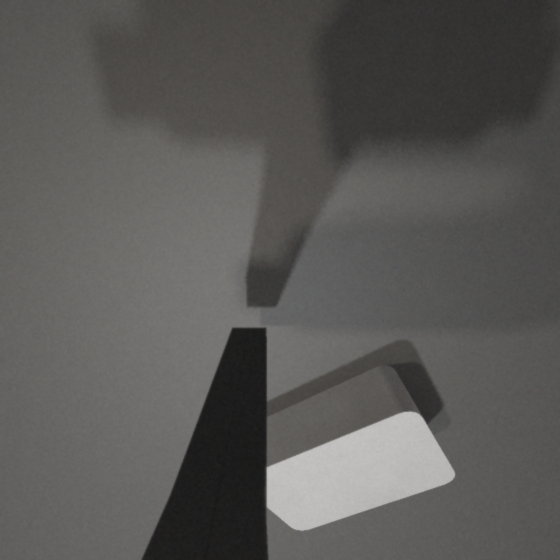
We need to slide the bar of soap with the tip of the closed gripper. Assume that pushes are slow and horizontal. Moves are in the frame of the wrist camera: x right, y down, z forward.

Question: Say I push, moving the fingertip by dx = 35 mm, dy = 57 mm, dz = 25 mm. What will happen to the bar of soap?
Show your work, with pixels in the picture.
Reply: The push goes from (250, 340) to (332, 448).
In the picture, it goes mostly down.
The center of mass is at (341, 451). Projected to the push's height, it's at (343, 460).
The push's line passes through the center of mass.
Pushing down, through the center of mass, slides it with almost no turn.
Answer: It slides along with almost no turn.

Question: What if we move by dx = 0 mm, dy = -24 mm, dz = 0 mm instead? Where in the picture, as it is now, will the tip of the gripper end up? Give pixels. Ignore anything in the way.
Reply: (250, 274)

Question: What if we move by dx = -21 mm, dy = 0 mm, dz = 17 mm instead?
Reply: (207, 331)

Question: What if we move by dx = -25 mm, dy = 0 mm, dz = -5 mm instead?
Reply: (178, 343)

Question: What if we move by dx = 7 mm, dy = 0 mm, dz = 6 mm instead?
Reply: (270, 336)

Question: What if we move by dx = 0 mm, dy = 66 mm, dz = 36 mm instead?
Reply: (259, 452)

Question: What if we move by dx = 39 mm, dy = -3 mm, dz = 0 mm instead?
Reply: (355, 331)

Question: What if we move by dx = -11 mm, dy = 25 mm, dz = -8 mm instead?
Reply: (214, 419)
